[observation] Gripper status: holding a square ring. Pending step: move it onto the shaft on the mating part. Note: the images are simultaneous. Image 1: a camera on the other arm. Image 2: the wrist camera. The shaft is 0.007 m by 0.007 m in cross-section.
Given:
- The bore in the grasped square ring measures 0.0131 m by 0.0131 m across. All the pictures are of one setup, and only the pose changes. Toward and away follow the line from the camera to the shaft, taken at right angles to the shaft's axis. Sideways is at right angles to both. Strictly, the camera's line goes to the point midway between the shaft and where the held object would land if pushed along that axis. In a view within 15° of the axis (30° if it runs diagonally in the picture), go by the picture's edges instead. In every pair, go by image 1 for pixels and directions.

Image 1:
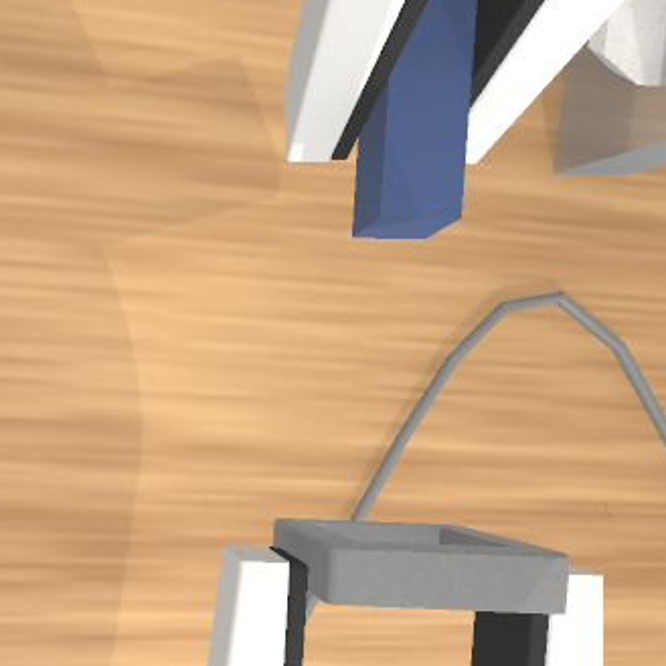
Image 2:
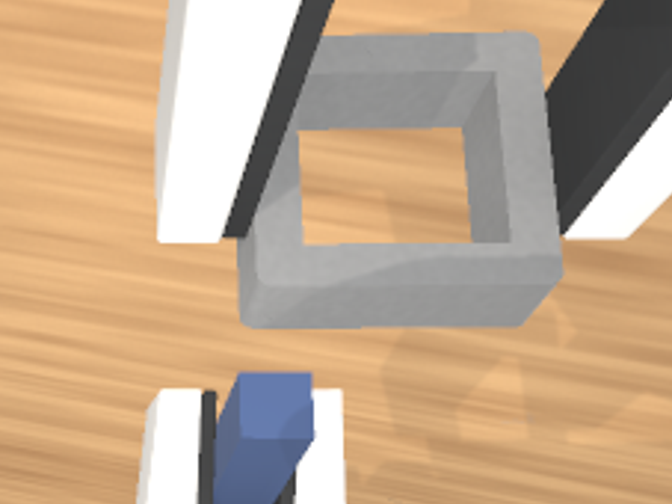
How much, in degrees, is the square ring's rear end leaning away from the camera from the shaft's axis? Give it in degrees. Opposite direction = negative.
0
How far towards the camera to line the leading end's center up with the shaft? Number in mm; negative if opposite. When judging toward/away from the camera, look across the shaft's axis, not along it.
-1
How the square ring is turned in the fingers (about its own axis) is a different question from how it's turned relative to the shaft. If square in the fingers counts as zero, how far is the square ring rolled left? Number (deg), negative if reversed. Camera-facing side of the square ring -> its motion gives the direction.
0
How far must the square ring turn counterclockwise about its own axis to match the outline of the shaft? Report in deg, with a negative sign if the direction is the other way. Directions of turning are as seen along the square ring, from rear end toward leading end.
0
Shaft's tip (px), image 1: (403, 228)

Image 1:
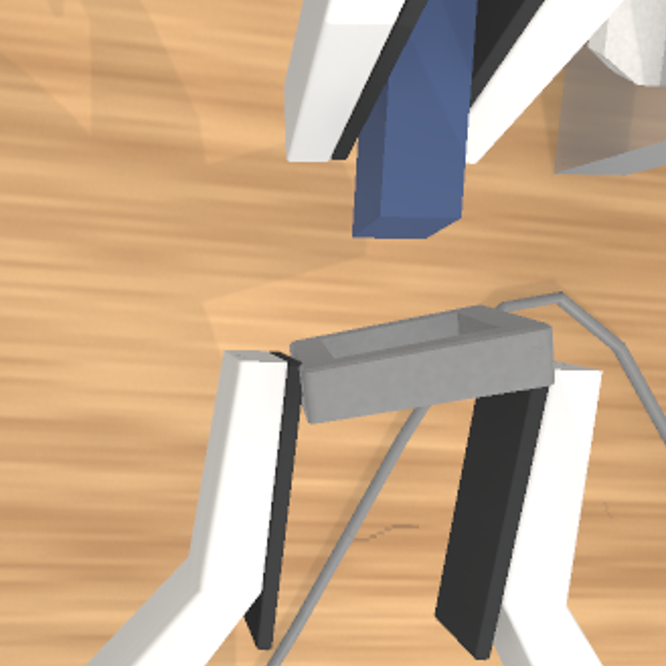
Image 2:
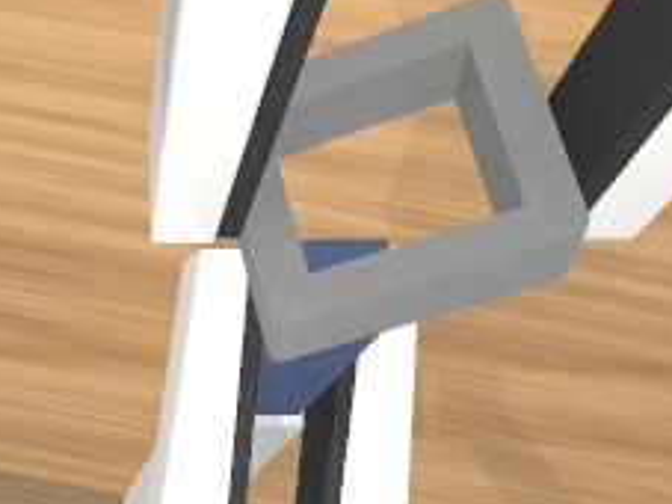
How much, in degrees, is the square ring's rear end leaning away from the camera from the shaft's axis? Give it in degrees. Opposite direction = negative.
16
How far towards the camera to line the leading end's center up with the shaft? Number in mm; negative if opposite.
1
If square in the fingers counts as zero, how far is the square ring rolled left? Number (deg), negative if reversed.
11
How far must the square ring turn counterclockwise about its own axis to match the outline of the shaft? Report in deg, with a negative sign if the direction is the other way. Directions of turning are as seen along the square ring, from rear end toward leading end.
-12
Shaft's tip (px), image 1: (403, 228)

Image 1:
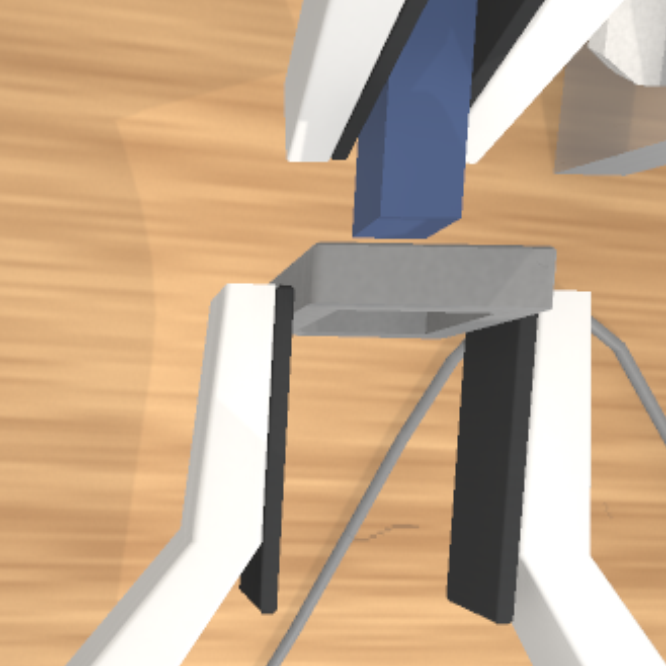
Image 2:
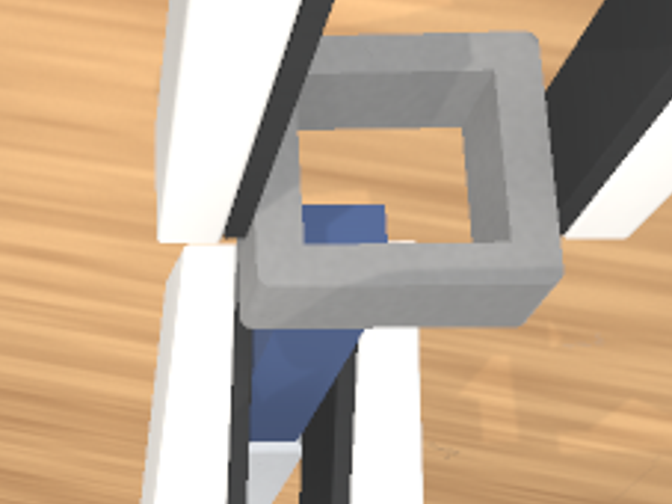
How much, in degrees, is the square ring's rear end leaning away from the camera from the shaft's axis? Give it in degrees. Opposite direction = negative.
0
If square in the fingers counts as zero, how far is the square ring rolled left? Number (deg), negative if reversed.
0
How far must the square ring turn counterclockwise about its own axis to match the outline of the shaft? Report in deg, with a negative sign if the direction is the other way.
0
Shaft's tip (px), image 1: (403, 228)

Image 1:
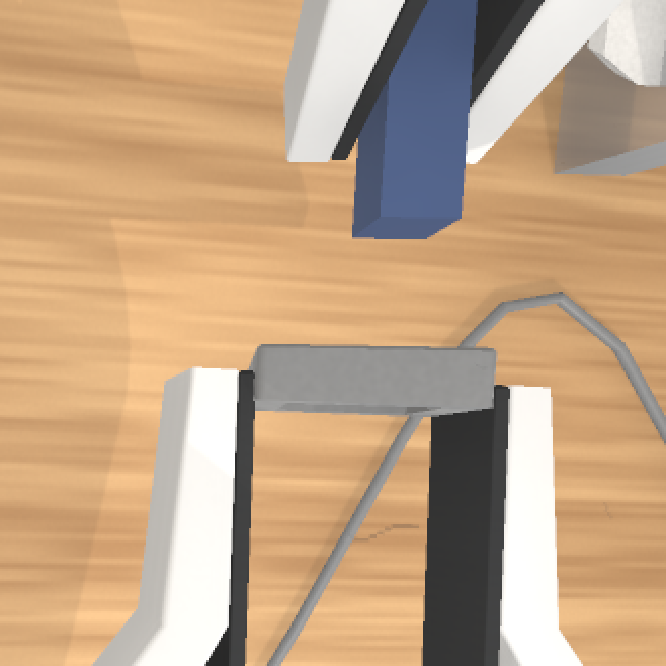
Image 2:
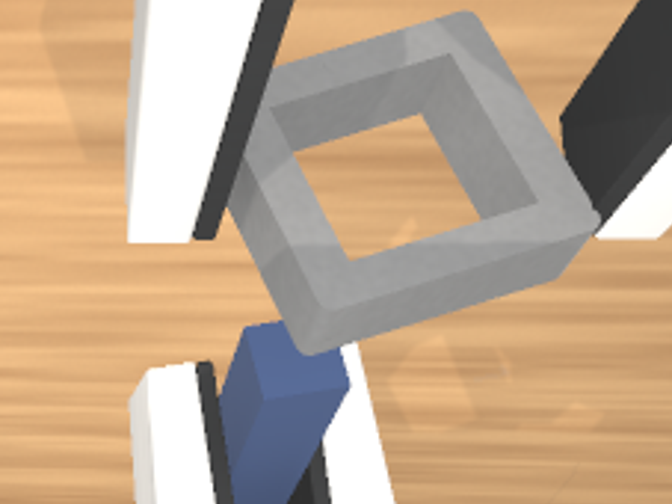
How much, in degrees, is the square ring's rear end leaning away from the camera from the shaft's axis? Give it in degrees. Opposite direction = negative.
-1
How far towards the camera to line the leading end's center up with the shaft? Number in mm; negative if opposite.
2
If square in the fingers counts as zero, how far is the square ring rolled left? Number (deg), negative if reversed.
20
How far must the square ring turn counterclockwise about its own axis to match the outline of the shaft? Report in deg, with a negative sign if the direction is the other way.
-10
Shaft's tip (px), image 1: (403, 228)

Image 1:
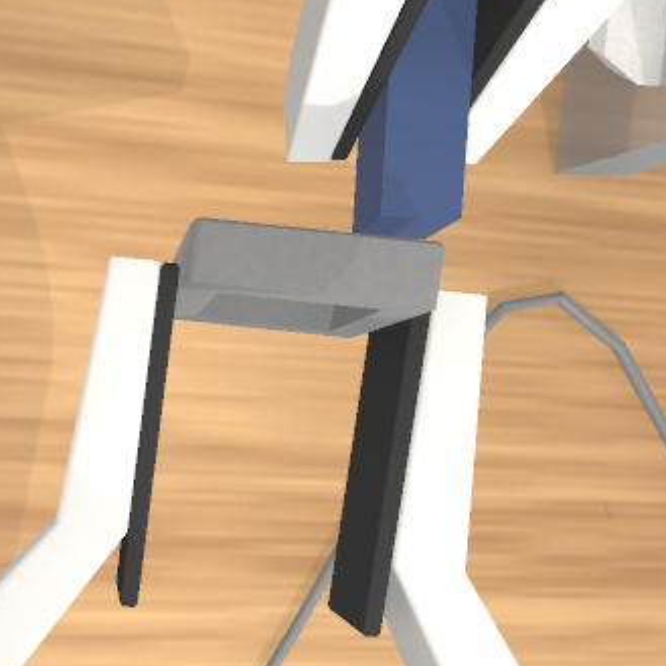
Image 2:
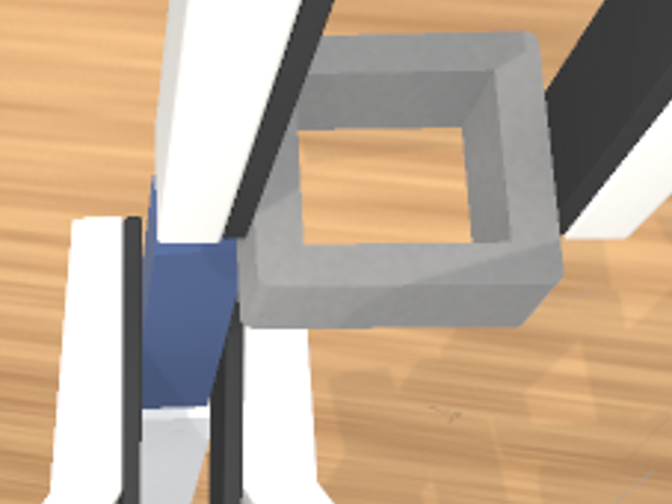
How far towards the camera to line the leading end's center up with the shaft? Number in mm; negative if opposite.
-7
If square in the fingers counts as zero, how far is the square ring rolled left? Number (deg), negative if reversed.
0
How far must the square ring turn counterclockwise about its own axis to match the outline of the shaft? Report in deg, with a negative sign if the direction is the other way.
0
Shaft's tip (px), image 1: (403, 228)

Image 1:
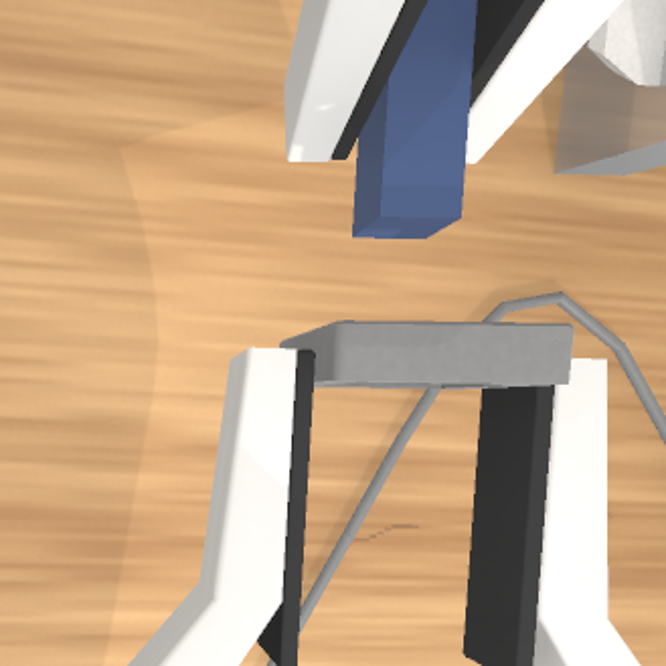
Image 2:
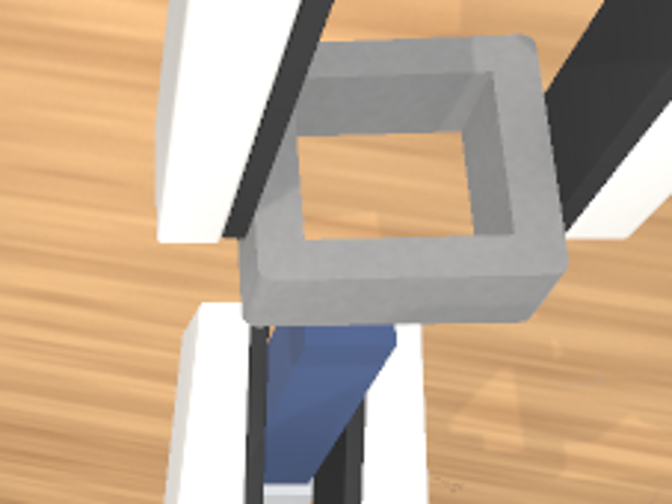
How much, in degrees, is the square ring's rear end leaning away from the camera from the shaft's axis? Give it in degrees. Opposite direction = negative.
2
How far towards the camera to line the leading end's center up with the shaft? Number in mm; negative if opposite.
1
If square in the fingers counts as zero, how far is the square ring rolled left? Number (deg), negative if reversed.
0
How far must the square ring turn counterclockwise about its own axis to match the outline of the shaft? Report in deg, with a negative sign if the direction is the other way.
0
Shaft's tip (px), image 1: (403, 228)
